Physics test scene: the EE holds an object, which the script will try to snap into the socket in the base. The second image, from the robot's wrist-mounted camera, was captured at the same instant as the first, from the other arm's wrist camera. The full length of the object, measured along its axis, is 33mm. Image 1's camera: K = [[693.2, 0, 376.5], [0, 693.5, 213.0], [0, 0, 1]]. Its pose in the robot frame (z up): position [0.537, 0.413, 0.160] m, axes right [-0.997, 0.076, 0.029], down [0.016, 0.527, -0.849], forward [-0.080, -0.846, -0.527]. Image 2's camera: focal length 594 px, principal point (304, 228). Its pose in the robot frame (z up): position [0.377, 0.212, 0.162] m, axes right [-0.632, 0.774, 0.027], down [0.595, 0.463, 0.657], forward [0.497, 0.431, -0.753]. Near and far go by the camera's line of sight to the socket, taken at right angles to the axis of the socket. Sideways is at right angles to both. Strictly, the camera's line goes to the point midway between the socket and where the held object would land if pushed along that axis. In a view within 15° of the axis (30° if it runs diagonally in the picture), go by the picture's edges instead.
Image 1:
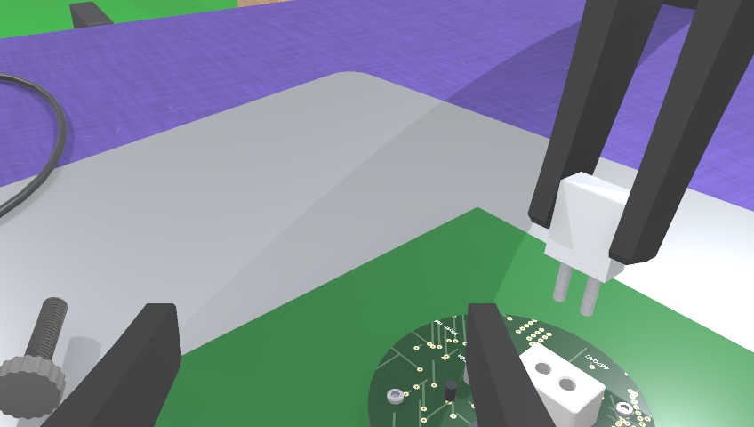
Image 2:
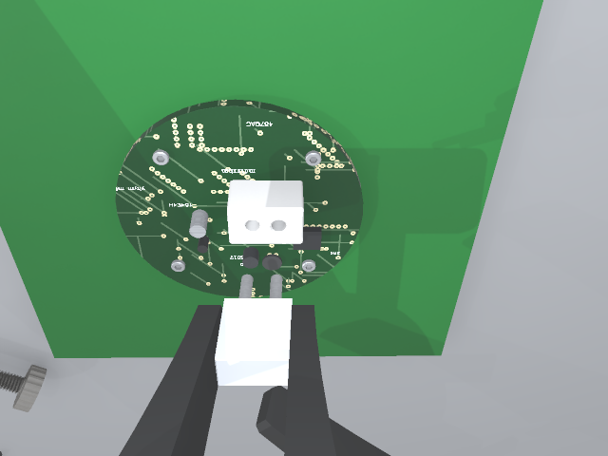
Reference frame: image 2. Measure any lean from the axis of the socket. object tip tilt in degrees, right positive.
2
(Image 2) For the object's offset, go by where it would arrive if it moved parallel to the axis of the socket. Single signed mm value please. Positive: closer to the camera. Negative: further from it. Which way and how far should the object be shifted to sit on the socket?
-1.4
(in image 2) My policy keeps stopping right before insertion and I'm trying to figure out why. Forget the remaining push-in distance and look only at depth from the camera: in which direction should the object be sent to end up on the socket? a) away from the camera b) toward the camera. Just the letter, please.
a
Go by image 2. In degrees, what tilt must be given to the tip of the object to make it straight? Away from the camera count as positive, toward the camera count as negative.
-6°
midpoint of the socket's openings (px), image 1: (555, 375)
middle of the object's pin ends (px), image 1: (572, 305)
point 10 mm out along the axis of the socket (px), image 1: (561, 347)
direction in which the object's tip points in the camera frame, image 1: [-0.09, 0.89, 0.45]
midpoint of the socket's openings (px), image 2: (265, 226)
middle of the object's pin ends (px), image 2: (262, 278)
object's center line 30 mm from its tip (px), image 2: (254, 362)
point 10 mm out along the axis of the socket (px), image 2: (265, 249)
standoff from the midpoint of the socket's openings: 23.3 mm
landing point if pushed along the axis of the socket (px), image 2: (264, 223)
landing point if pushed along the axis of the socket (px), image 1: (557, 371)
